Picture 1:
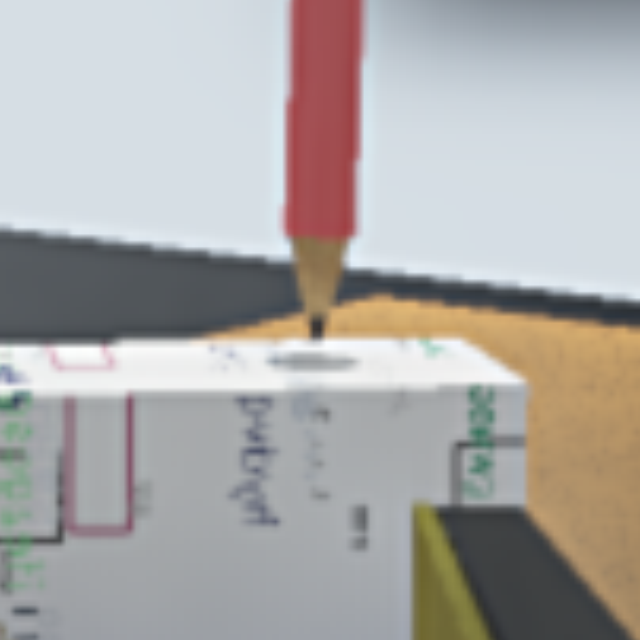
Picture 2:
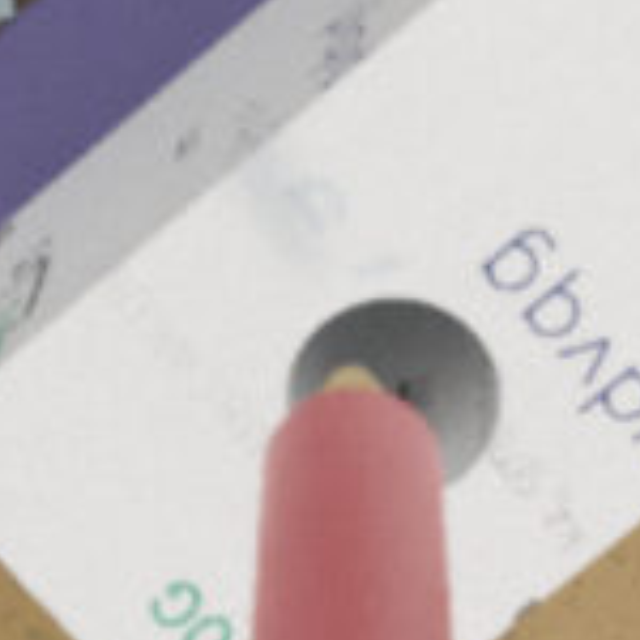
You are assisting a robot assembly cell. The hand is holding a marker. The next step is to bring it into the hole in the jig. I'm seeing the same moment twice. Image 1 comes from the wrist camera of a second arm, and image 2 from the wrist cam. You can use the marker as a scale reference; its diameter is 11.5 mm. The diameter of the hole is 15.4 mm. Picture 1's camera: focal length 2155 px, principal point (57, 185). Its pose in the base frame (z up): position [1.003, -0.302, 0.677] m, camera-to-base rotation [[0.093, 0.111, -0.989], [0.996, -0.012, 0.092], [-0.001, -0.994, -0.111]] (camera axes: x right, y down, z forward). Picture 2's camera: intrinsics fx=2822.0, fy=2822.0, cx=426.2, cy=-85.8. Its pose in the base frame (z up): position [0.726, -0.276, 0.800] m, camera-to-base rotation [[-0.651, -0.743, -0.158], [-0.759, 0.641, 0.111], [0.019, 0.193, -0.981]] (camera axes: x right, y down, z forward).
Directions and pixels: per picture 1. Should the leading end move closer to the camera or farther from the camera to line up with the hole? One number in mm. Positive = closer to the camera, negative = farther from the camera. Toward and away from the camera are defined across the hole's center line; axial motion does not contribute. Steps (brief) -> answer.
Picture 1: leading end at (316, 343), hole at (311, 361)
Picture 2: leading end at (351, 365), hole at (393, 400)
Let g be the gap along the axis, d the offset away from picture 1's camera, and s the offset to the right in picture 1
s ≈ 0.7 mm
In picture 1 it looks 2.8 mm out along the axis: 0.98 g + 0.19 d = 2.8
In picture 2 it looks -2.4 mm out along the axis: 0.36 g + 0.83 d + 0.43 s = -2.4
Solving: g = 3.8 mm, d = -4.9 mm
Answer: -4.9
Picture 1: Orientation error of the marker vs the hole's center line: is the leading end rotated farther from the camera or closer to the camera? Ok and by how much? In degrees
Closer, 3°
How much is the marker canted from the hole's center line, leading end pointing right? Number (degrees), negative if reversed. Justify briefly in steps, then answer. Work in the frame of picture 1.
Leading end at (316, 343)
30 mm back along its center line: (322, 150)
If it were straight, that would be at (318, 150)
The difference has a component of 3.7 px right
At about 6.49 px/mm, that's 3.7 / 6.49 = 0.6 mm
Its tail end leans asin(0.6 / 30) = 1° that way, so its leading end points left
Answer: -1
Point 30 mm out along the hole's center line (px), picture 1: (314, 172)
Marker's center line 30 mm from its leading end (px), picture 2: (352, 570)
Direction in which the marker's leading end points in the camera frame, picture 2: [-0.03, -0.25, 0.97]
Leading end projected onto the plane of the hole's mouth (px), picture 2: (351, 346)
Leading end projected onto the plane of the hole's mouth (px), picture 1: (316, 368)
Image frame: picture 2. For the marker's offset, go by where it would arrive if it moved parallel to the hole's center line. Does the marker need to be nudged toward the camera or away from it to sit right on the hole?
Away from it
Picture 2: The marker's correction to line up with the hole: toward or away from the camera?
Away
